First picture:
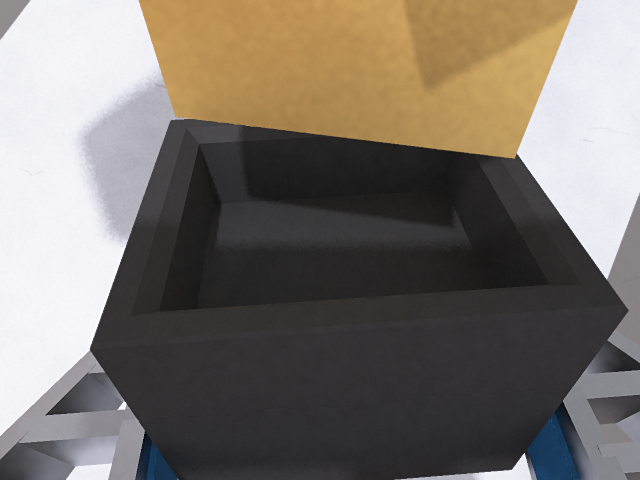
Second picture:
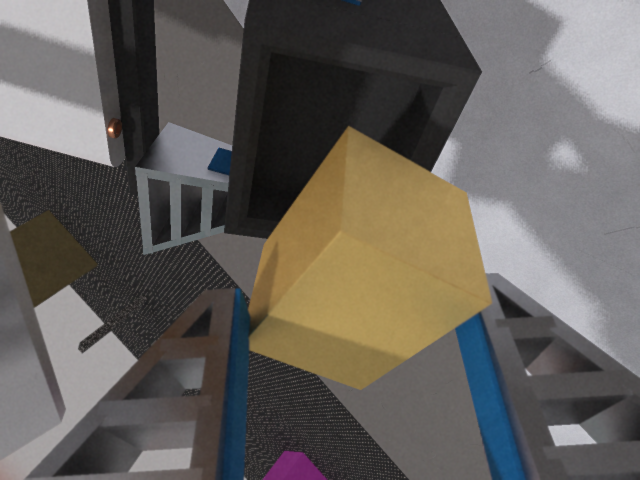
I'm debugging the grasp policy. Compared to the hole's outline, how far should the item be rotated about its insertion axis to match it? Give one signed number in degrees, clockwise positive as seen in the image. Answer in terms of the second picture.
-17°
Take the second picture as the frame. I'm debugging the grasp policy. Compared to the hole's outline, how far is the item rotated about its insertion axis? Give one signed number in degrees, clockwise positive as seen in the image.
17°
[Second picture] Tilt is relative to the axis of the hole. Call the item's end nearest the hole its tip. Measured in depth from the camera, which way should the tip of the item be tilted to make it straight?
Toward the camera
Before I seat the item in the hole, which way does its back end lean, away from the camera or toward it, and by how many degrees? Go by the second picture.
Toward the camera, by 3 degrees.
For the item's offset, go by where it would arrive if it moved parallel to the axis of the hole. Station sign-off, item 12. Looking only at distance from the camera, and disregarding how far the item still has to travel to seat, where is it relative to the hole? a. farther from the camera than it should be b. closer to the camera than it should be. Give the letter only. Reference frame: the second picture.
a
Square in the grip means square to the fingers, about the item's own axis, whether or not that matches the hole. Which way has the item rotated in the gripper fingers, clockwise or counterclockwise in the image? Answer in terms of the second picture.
Clockwise
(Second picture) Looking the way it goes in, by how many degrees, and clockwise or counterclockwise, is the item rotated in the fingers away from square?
It's rotated 32° clockwise away from square.
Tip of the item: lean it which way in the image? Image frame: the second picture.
Left
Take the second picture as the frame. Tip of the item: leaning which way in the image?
Right
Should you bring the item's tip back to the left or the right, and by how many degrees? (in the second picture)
The left, 6°
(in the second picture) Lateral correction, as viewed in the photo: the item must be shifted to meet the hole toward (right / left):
Left
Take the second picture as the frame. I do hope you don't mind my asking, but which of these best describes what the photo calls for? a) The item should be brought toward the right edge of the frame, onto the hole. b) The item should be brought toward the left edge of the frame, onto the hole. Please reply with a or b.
b
